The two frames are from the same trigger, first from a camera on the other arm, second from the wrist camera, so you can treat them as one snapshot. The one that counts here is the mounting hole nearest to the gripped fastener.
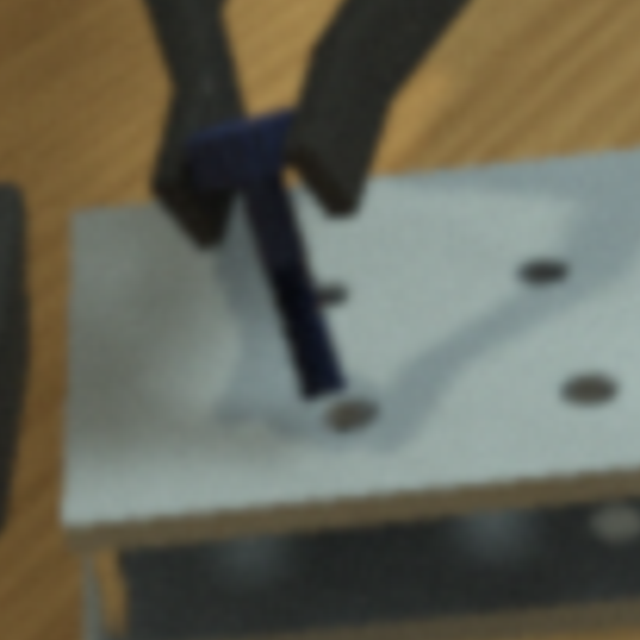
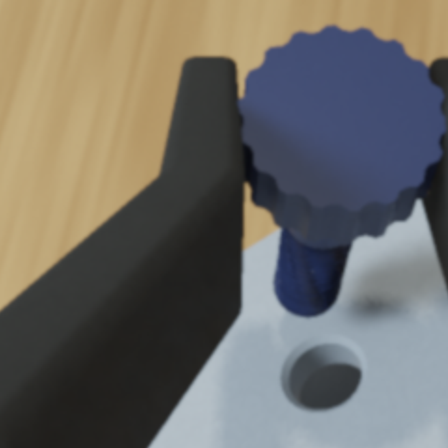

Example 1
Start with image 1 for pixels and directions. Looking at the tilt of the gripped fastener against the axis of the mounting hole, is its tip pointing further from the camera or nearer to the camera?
nearer
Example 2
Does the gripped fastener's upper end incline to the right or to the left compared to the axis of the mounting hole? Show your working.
Tip at (324, 393)
30 mm back along its center line: (268, 207)
If it were straight, that would be at (310, 220)
The difference has a component of 41.7 px to the left
At about 6.68 px/mm, that's 41.7 / 6.68 = 6.2 mm
Its upper end leans asin(6.2 / 30) = 12° that way, so its tip points to the right
So: left
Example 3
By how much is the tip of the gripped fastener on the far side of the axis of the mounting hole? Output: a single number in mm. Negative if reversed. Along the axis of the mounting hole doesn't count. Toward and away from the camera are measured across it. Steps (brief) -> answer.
Image 1: tip at (324, 393), mounting hole at (345, 413)
Image 2: tip at (306, 287), mounting hole at (323, 372)
Let g be the gap along the axis, d the offset away from image 1's camera, and s the offset to the right in image 1
s ≈ -3.1 mm
In image 1 it looks 3.3 mm out along the axis: 0.83 g + 0.55 d = 3.3
In image 2 it looks 9.6 mm out along the axis: 0.56 g - 0.83 d - 0.03 s = 9.6
Solving: g = 8.0 mm, d = -6.1 mm
So: -6.1
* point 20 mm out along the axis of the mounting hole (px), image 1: (337, 304)
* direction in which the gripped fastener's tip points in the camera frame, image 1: [0.30, 0.95, 0.13]
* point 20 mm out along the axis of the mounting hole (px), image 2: (274, 280)
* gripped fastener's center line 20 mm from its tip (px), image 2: (320, 218)
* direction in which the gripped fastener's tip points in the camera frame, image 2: [0.02, 0.46, 0.89]
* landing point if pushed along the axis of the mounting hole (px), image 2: (324, 323)
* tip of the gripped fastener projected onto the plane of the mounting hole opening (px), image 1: (327, 436)
